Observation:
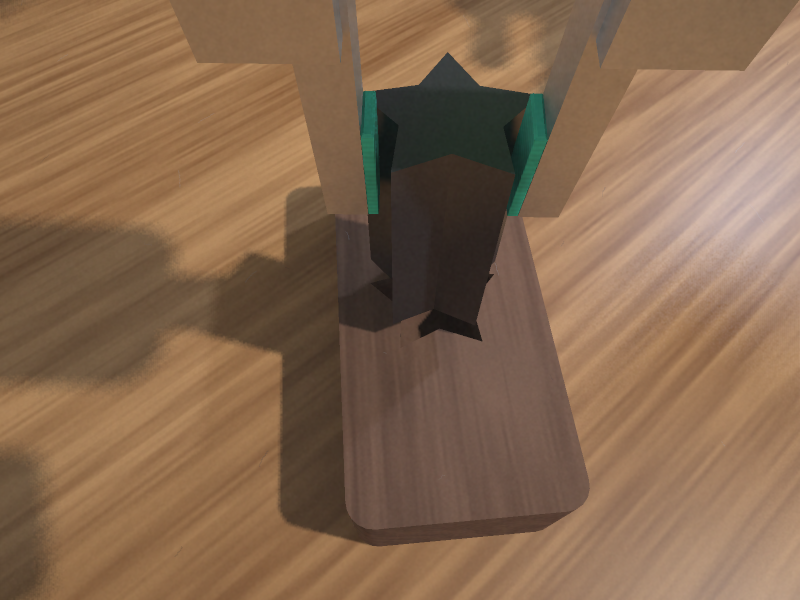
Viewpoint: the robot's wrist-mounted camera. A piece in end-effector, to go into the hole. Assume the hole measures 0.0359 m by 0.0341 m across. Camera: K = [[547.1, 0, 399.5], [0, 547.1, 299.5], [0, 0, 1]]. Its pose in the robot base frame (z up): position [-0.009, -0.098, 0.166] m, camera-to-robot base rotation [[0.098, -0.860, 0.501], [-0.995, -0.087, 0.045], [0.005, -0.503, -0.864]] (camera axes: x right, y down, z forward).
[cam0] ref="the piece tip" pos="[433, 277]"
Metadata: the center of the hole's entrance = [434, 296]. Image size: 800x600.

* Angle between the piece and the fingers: 9 deg
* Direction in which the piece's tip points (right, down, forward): [0.00, 0.50, 0.86]
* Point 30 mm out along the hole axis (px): [442, 230]
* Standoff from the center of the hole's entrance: 7.6 mm
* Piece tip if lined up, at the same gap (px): [436, 281]
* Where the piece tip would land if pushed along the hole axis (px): [431, 291]
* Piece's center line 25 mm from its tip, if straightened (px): [439, 218]
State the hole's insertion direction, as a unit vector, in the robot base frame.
[0.00, 0.00, -1.00]
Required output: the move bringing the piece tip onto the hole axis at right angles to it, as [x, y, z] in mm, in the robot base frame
[-1.4, -1.0, 0.0]
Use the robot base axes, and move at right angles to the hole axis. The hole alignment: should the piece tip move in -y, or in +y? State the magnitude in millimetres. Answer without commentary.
1.0 mm -y
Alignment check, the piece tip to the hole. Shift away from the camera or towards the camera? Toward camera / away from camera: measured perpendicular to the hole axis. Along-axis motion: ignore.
Towards
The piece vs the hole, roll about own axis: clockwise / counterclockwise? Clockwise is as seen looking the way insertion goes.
Clockwise
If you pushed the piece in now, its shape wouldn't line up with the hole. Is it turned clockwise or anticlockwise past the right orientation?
It's turned clockwise past it.
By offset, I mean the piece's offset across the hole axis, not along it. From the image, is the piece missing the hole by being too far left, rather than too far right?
Yes
